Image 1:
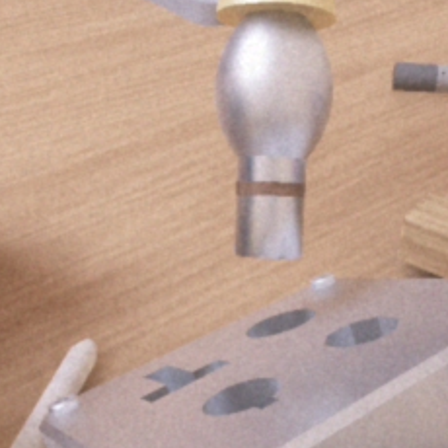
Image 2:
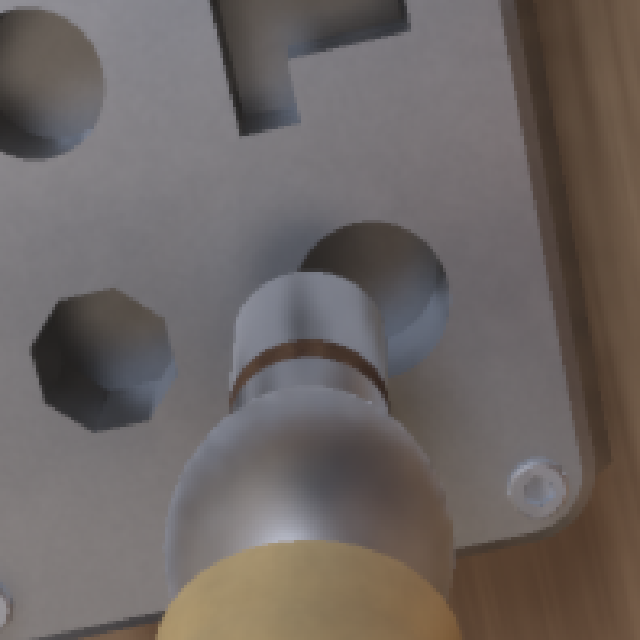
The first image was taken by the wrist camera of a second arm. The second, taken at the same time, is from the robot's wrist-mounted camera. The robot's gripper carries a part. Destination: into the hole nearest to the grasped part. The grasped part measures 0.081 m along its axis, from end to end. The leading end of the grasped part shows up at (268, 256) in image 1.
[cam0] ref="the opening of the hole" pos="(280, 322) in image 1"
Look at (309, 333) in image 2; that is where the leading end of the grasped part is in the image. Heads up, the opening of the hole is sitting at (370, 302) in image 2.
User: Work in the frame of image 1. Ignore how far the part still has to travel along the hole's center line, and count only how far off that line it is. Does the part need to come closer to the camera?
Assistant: No.

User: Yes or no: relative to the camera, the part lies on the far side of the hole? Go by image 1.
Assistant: No

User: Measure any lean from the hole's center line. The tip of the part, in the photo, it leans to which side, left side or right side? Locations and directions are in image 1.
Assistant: left

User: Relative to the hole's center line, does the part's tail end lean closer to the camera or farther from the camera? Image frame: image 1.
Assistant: farther

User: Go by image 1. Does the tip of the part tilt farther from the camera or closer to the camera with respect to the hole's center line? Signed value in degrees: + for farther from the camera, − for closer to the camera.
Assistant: -6

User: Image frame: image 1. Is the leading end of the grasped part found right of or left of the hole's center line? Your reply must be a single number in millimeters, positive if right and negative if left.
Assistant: 1.6
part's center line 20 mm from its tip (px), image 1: (272, 136)
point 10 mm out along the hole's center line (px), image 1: (264, 272)
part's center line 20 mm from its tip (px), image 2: (309, 486)
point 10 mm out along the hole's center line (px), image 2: (375, 326)
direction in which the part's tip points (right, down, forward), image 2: [0.00, -0.67, 0.74]
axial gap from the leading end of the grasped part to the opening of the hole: 13.4 mm
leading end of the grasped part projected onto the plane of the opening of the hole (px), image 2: (308, 301)
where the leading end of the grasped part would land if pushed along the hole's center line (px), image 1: (290, 327)
